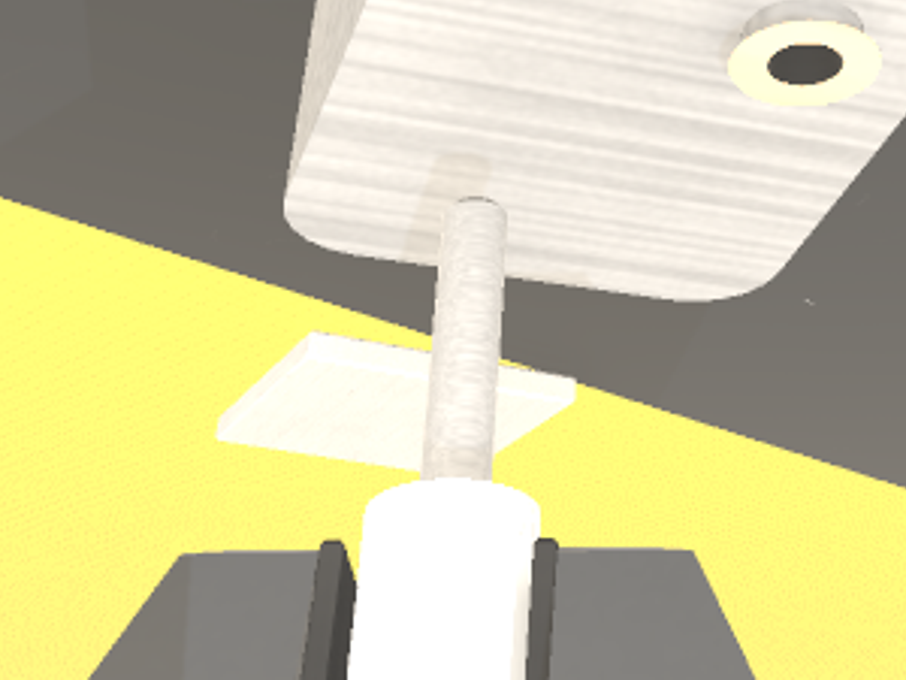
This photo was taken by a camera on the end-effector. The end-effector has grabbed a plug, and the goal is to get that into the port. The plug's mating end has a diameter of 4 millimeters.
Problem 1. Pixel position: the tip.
(476, 207)
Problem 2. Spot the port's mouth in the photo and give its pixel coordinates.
(805, 64)
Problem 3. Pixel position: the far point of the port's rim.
(802, 85)
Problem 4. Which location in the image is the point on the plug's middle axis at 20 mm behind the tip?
(450, 553)
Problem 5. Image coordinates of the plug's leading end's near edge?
(474, 196)
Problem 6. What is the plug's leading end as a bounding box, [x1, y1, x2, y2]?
[453, 196, 498, 219]
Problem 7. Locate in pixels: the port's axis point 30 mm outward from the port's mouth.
(845, 597)
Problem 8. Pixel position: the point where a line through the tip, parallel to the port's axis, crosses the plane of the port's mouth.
(481, 141)
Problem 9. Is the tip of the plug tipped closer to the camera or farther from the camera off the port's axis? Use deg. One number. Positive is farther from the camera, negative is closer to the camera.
0
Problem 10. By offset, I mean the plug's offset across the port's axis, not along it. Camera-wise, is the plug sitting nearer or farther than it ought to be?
farther
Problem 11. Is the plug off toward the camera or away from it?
away
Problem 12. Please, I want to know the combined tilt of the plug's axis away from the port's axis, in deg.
0°
